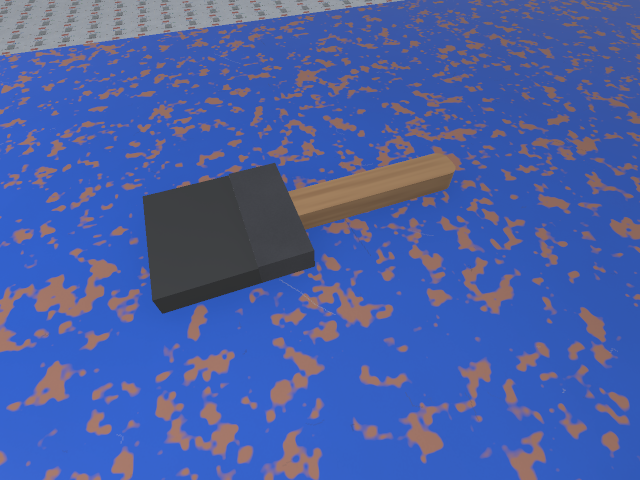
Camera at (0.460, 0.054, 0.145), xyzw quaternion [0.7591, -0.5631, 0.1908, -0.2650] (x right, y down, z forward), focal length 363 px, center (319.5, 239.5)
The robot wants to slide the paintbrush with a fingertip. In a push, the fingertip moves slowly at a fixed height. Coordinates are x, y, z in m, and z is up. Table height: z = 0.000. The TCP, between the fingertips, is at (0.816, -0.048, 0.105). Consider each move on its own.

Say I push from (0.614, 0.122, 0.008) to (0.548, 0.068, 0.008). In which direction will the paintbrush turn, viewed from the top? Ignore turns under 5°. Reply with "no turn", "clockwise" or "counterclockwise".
clockwise

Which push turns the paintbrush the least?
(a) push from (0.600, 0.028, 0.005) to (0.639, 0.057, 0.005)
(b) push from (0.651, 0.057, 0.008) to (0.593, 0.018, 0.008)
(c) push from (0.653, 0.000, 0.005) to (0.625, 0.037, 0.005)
(c)

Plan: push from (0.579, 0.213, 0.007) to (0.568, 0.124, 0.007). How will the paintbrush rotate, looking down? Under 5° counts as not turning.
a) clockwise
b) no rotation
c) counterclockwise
c

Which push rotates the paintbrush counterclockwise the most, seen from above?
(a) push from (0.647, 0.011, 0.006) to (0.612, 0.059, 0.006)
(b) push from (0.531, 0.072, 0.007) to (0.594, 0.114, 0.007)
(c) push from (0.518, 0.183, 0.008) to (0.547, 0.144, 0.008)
(b)
